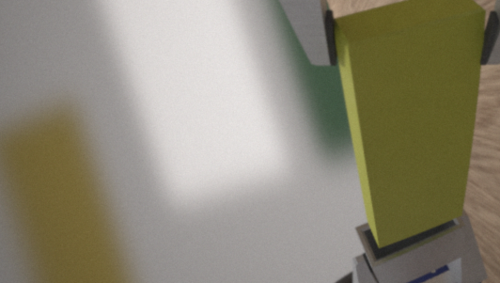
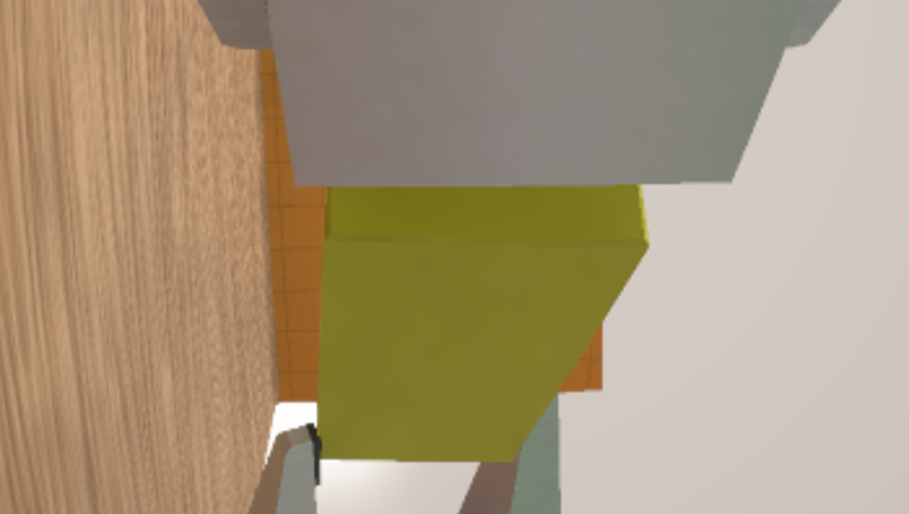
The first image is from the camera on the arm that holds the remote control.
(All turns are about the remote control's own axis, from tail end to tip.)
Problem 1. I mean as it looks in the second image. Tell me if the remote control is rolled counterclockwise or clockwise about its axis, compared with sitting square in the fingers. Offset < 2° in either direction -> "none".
clockwise
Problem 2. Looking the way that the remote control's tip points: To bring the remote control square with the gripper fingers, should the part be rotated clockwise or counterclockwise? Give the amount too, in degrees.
clockwise, 20.0°
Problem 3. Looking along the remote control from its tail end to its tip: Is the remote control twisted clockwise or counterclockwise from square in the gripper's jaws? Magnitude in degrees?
counterclockwise, 20.0°
